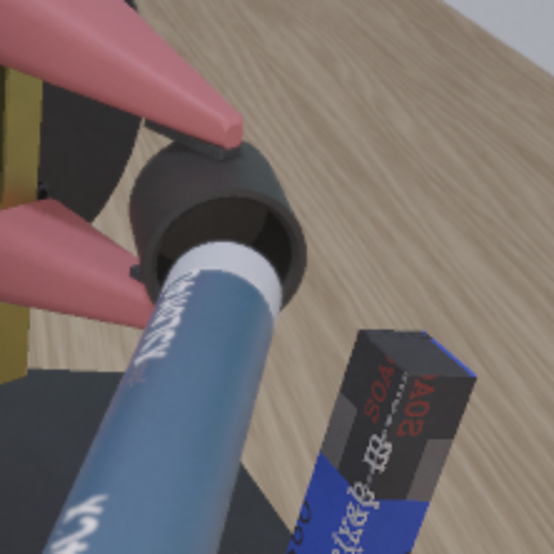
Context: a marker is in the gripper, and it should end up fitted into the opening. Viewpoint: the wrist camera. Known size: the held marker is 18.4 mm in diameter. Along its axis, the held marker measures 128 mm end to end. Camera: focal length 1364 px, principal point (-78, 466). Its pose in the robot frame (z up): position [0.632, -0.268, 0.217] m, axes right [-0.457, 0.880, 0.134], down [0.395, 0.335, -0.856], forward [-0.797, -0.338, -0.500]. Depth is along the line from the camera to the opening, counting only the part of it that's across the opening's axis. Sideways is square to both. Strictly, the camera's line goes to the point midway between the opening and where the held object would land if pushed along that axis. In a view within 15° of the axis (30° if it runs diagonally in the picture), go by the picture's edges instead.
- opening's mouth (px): (224, 265)
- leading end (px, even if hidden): (223, 294)
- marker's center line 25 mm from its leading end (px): (200, 358)
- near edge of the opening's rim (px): (204, 207)
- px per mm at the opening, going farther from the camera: 5.3
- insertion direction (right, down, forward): [0.03, -0.56, 0.83]
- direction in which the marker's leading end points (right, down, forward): [0.31, -0.48, 0.82]
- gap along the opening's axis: 9.9 mm
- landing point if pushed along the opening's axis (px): (214, 267)
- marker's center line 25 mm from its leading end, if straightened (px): (249, 371)
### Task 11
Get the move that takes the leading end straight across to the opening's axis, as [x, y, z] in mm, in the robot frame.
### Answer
[-0.7, 1.5, 0.7]
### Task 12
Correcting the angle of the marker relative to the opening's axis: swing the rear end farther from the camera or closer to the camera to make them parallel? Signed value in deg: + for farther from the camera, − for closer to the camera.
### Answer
10
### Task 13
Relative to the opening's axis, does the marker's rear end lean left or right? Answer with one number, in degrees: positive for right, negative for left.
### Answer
-14
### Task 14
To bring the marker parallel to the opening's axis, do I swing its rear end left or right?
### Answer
right
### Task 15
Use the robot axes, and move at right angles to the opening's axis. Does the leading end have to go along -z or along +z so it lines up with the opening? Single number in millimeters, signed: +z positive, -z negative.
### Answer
0.7
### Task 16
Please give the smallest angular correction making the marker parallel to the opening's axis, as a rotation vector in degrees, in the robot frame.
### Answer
[0, 2, 17]
